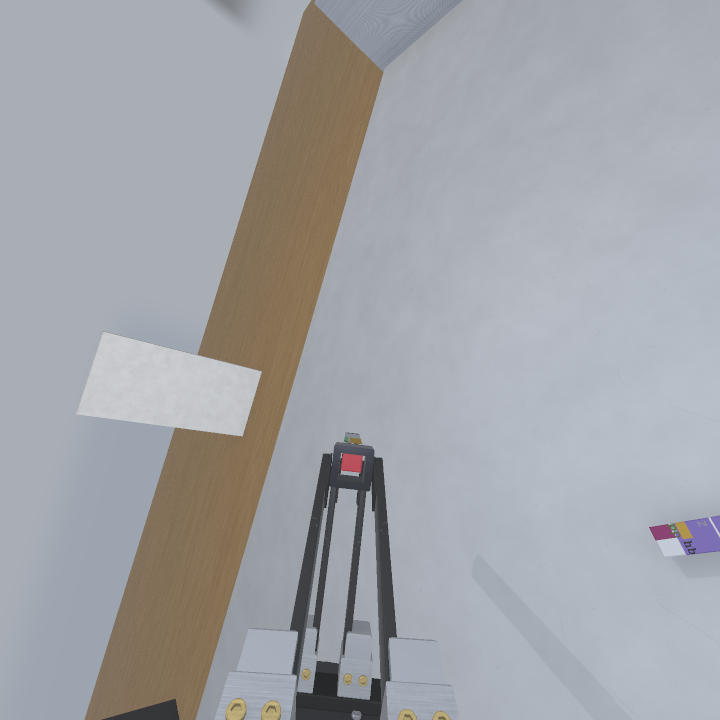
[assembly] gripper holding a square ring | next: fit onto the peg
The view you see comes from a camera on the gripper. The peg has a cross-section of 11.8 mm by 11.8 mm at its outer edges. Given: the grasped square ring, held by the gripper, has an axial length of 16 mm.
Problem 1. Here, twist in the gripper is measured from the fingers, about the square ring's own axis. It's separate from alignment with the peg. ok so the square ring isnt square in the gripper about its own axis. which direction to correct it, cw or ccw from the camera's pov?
ccw
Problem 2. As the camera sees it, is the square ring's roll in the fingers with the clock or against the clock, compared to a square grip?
with the clock
